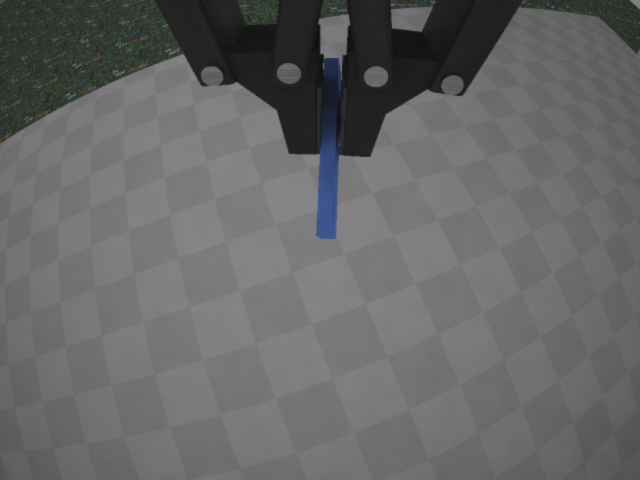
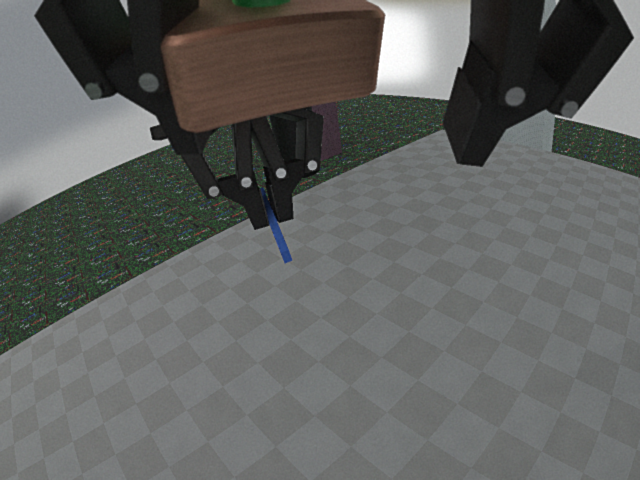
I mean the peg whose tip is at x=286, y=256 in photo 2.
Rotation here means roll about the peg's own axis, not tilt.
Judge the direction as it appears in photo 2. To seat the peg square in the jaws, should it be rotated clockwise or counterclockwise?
clockwise
